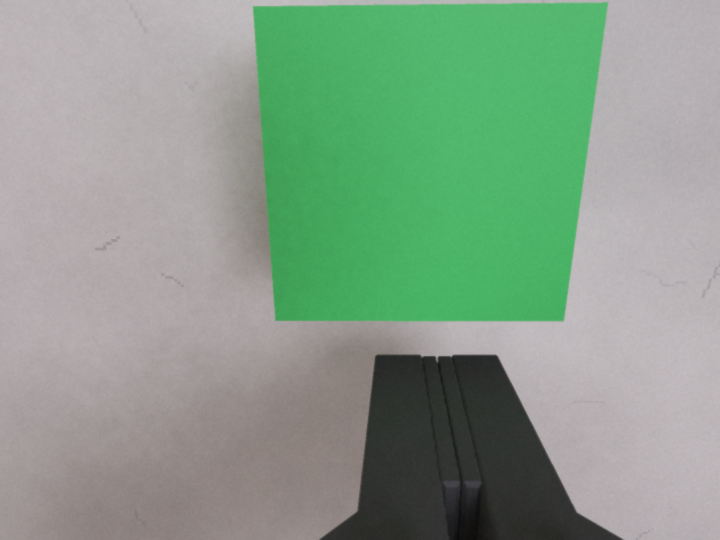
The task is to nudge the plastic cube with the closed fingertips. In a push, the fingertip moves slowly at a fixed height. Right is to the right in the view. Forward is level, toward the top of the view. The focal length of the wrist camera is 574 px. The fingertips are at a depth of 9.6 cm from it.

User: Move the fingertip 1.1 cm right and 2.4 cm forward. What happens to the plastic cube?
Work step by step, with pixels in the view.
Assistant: The push goes from (434, 403) to (514, 267).
In the view, it goes mostly up.
The center of mass is at (413, 150). Projected to the push's height, it's at (420, 170).
The push's line passes right of the center of mass.
Pushing up, right of the center of mass, turns it counterclockwise.
Answer: It slides, and turns counterclockwise by about 15° (seen from above).
